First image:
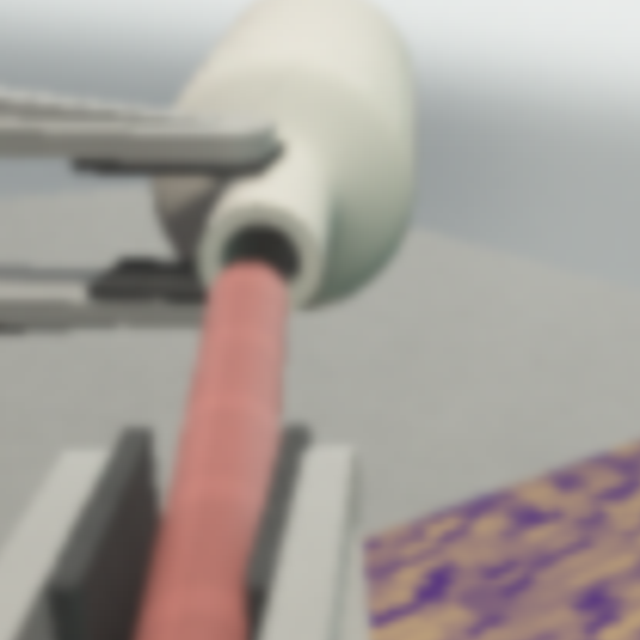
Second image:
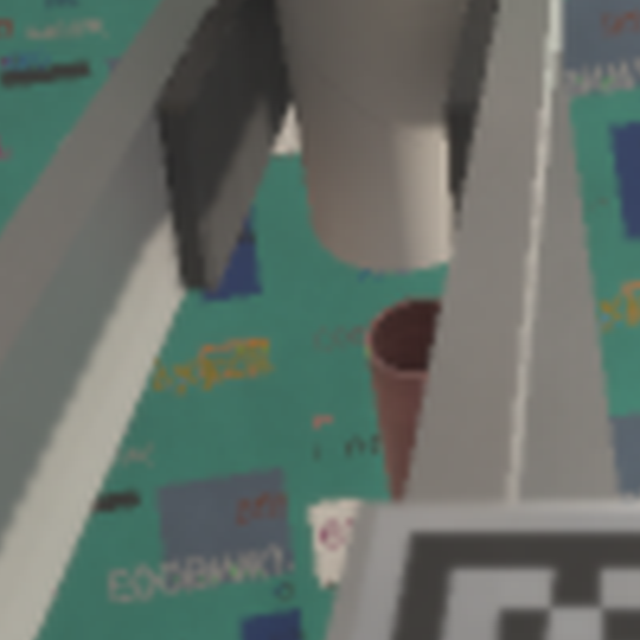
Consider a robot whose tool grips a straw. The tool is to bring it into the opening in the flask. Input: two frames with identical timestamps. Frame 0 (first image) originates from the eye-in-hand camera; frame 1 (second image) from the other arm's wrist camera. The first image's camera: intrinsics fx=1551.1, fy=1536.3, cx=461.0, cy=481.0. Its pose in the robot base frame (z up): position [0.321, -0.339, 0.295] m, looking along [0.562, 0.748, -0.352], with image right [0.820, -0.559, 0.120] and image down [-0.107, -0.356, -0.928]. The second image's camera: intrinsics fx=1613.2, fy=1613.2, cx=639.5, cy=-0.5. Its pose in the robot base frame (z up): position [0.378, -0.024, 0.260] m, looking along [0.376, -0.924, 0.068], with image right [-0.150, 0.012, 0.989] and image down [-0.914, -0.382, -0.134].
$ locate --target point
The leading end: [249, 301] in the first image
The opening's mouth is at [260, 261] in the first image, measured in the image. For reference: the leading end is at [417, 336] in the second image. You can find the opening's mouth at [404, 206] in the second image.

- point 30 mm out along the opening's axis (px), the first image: [237, 338]
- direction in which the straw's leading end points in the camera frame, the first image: [-0.08, -0.42, 0.90]
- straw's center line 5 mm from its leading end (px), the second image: [422, 370]
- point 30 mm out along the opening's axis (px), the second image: [430, 434]
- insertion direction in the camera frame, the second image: [0.00, -0.82, -0.57]
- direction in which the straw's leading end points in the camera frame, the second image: [0.00, -0.79, -0.62]
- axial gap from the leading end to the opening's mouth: 16.2 mm
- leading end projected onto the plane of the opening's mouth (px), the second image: [403, 205]
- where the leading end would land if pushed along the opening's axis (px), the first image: [261, 262]
